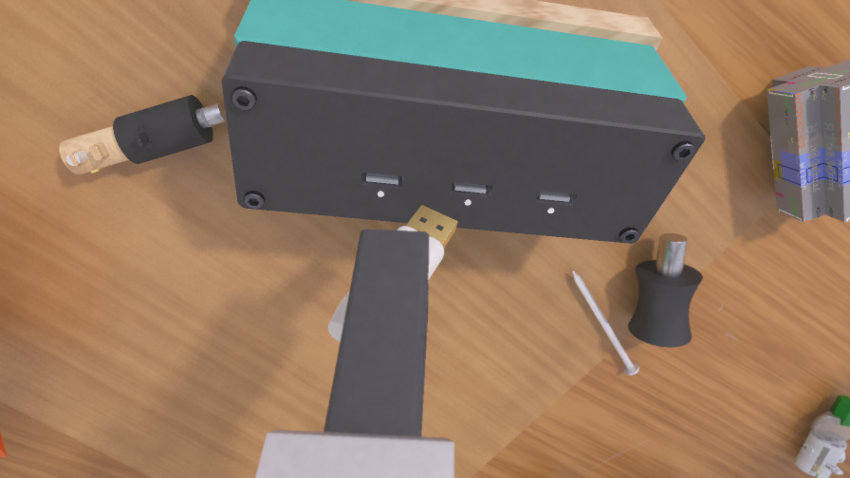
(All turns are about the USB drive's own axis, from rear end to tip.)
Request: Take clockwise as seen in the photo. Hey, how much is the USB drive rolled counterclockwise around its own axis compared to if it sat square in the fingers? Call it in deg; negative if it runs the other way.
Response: -8
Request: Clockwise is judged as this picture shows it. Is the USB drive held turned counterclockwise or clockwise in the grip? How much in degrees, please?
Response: 8° clockwise
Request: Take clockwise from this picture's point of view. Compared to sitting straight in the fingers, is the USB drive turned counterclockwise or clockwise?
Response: clockwise
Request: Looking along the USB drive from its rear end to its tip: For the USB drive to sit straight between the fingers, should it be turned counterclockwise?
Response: yes
